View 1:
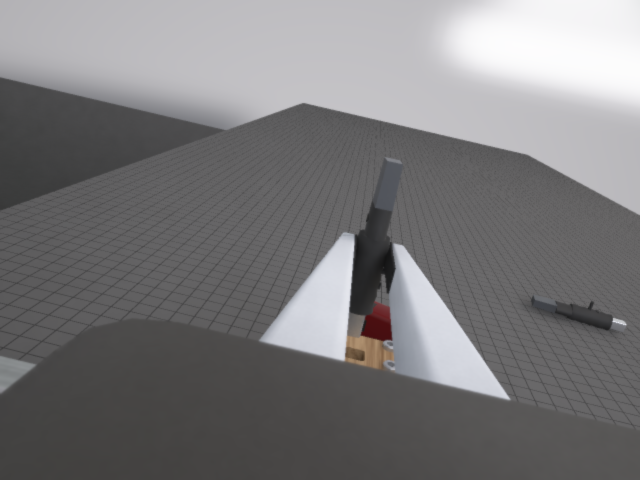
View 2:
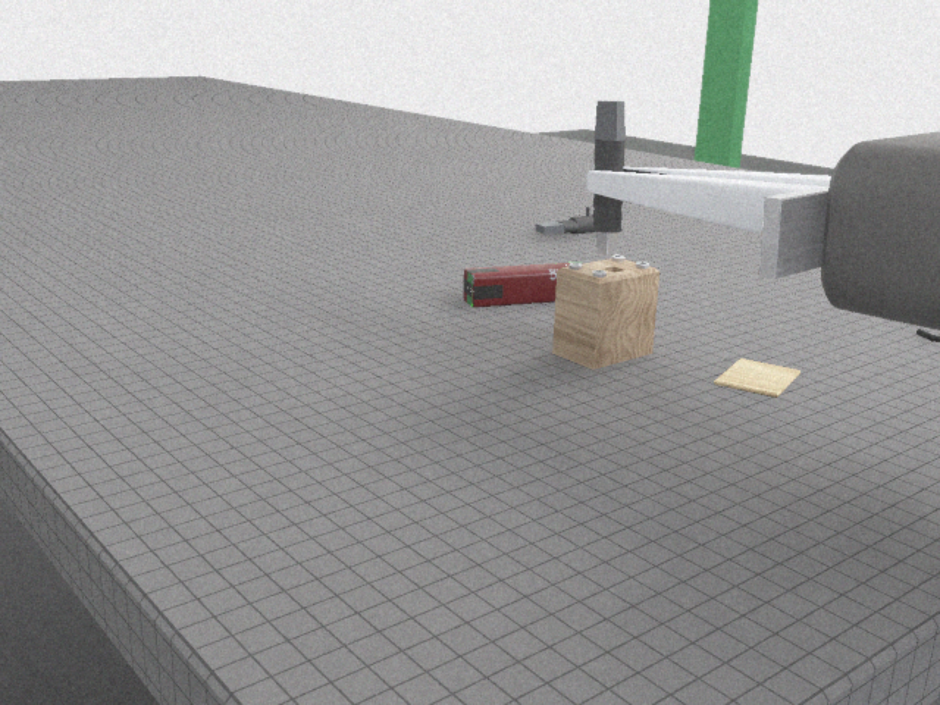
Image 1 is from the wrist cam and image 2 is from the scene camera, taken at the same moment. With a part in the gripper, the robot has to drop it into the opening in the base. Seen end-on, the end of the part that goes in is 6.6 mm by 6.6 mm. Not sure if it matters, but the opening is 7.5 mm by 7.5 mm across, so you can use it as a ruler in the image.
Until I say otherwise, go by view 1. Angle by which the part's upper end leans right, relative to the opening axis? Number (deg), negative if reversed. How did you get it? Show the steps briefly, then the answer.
Tip at (350, 332)
50 mm back along its center line: (383, 199)
If it were straight, that would be at (385, 200)
The difference has a component of 1.8 px left
At about 3.04 px/mm, that's 1.8 / 3.04 = 0.6 mm
Its upper end leans asin(0.6 / 50) = 1° that way, so its tip points right
Answer: -1
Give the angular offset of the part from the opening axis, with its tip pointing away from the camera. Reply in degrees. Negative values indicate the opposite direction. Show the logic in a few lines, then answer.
If it were straight, the part would be seen about 62° from end-on
It's seen about 65° from end-on
Its upper end leans 65 - 62 = 3° away from the camera, so its tip points towards the camera
Answer: -3
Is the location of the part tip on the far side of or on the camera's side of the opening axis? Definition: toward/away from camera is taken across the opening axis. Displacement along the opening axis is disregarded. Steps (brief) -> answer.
View 1: tip at (350, 332), opening at (354, 353)
View 2: tip at (606, 253), opening at (613, 269)
Let g be the gap along the axis, d the offset away from view 1's camera, and s the offset to the right in view 1
s ≈ -3.4 mm
In view 1 it looks 6.8 mm out along the axis: 0.86 g + 0.51 d + 0.01 s = 6.8
In view 2 it looks -3.7 mm across the axis (right is positive): -0.68 d + 0.74 s = -3.7
Solving: g = 6.9 mm, d = 1.7 mm
Answer: far side
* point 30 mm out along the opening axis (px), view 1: (374, 278)
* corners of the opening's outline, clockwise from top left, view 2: (601, 268), (613, 266), (626, 270), (614, 272)
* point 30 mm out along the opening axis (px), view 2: (619, 199)
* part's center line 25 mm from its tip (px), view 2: (608, 194)
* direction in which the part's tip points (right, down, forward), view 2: [0.01, 0.96, 0.30]
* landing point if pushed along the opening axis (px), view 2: (605, 269)
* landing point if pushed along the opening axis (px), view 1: (346, 348)
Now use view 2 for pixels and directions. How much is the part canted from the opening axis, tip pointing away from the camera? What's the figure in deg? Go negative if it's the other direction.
-2
